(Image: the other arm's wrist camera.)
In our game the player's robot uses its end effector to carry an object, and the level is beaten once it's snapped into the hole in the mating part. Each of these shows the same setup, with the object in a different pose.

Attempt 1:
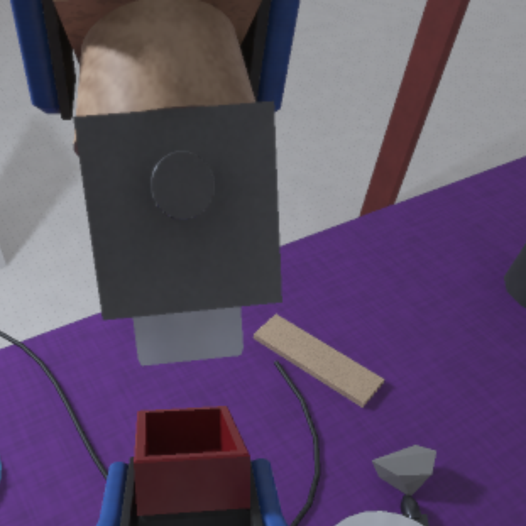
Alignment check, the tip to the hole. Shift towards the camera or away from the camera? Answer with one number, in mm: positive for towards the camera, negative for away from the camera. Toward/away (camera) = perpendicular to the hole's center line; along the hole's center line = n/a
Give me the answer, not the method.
-8.0
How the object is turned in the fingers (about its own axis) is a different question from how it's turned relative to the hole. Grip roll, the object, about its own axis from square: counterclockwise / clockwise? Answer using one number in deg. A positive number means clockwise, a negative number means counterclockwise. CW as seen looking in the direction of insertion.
0
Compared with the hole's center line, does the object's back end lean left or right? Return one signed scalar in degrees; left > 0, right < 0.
3

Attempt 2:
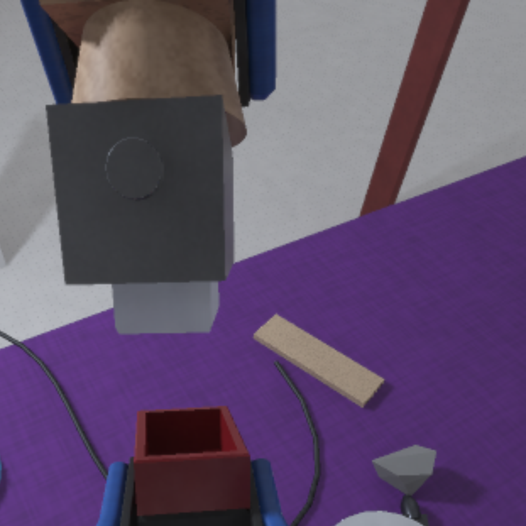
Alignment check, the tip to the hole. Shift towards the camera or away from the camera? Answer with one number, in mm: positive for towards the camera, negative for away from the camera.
1.0
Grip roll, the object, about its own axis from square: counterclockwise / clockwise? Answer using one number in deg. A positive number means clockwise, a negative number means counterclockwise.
-4
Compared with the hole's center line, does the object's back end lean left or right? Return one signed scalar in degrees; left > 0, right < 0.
0

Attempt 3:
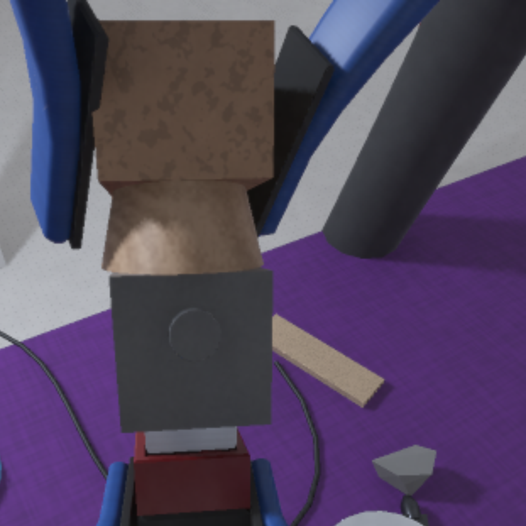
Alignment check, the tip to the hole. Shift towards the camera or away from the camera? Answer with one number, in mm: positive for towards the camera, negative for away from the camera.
0.1
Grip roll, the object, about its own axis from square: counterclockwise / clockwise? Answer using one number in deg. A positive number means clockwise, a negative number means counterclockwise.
23
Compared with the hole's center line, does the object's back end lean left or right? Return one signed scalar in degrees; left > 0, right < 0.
0

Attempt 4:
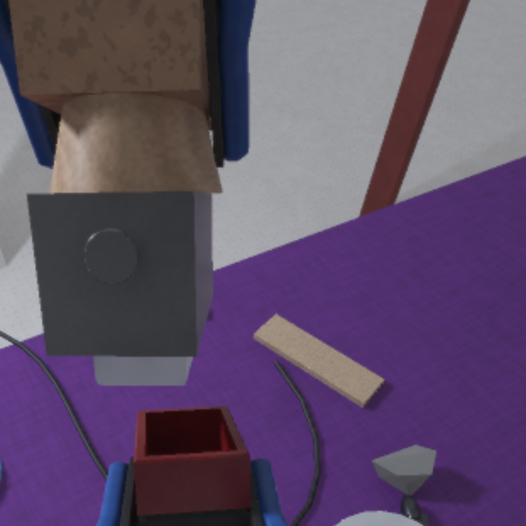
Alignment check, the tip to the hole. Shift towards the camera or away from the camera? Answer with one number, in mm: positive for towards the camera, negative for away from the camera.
3.7
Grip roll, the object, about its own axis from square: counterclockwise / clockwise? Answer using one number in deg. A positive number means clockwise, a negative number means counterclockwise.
-2
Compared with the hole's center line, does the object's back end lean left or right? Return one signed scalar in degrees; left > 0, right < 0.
-1

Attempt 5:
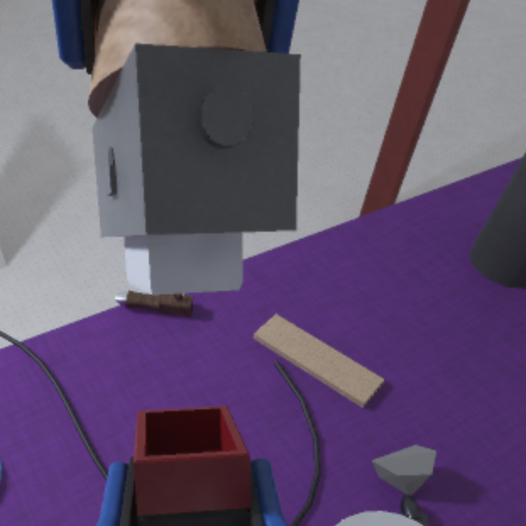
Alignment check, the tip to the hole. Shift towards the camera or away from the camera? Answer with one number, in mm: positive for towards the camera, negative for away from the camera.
3.9
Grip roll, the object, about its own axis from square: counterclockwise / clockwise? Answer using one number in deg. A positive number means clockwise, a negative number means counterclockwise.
-8
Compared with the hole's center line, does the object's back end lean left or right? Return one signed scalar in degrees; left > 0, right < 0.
0
